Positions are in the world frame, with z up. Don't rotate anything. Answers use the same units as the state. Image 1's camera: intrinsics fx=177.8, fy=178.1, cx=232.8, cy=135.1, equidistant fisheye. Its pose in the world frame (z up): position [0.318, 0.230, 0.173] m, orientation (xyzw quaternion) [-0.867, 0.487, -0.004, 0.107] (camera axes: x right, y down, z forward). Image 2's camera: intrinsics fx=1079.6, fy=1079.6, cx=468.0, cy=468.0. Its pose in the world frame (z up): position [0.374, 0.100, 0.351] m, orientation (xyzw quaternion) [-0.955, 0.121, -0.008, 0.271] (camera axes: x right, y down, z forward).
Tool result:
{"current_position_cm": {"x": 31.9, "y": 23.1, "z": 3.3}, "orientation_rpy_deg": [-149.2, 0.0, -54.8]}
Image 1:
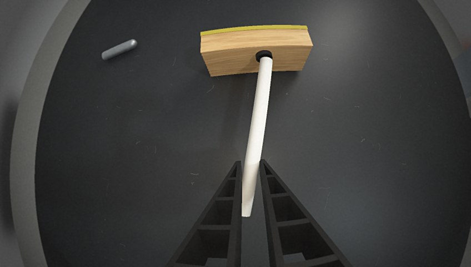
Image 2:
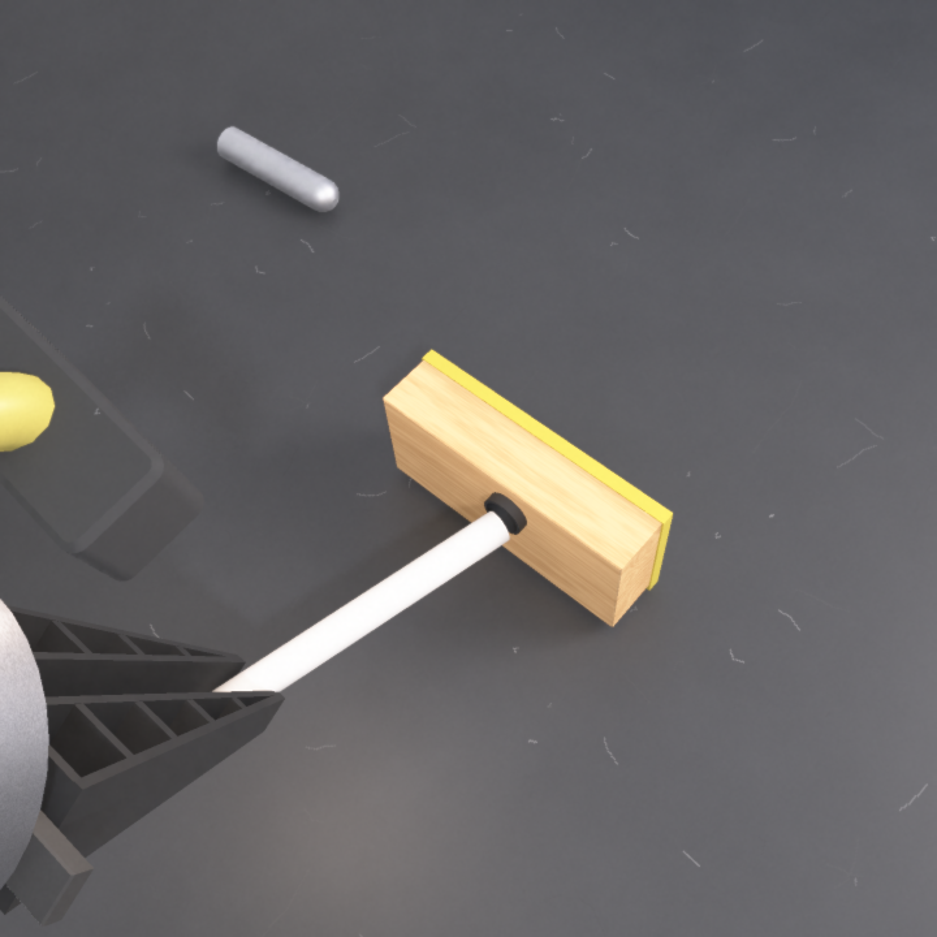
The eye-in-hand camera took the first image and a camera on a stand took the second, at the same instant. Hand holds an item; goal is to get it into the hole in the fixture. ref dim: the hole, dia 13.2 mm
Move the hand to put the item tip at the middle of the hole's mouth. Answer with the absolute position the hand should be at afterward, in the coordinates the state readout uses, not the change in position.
{"x": 32.1, "y": 23.4, "z": 3.3}
